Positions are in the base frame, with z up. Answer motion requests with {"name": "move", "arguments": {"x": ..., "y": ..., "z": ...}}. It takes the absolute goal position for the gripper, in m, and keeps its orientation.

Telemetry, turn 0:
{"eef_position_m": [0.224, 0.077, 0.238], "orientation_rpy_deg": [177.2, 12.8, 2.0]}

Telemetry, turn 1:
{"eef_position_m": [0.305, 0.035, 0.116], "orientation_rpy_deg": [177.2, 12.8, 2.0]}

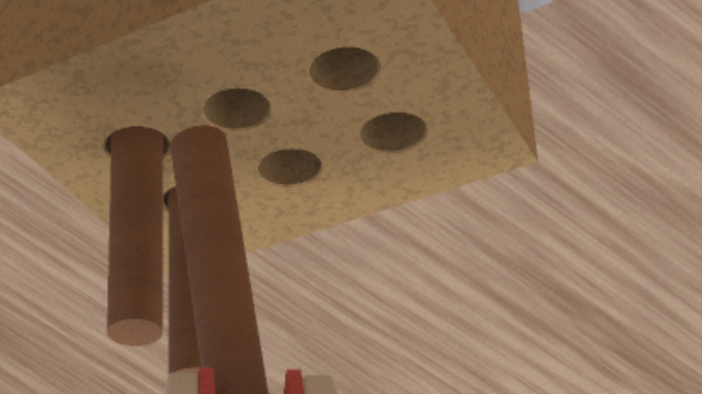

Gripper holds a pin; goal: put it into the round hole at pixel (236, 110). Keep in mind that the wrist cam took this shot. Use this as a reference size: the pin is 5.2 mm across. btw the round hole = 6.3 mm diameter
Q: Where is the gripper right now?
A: [0.305, 0.035, 0.116]

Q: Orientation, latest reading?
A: [177.2, 12.8, 2.0]

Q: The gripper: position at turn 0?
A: [0.224, 0.077, 0.238]

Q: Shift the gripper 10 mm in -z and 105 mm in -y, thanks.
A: {"name": "move", "arguments": {"x": 0.305, "y": -0.070, "z": 0.106}}
